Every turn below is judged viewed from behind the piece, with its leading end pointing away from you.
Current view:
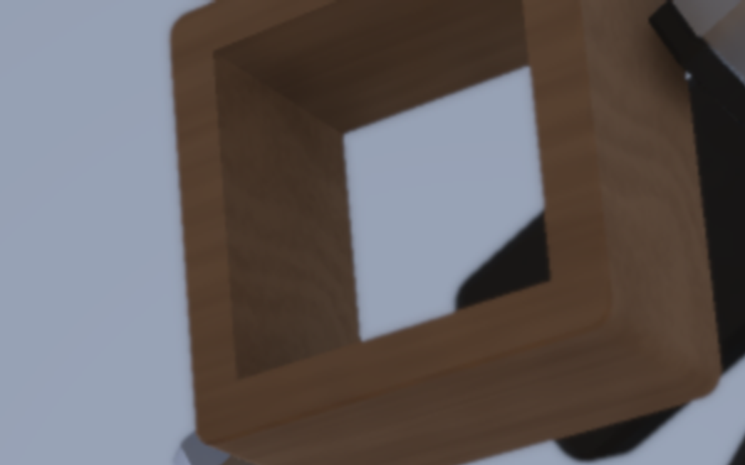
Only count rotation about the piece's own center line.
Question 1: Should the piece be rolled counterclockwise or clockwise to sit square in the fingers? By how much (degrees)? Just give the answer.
clockwise, 26°
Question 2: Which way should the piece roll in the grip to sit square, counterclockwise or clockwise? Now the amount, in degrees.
clockwise, 26°
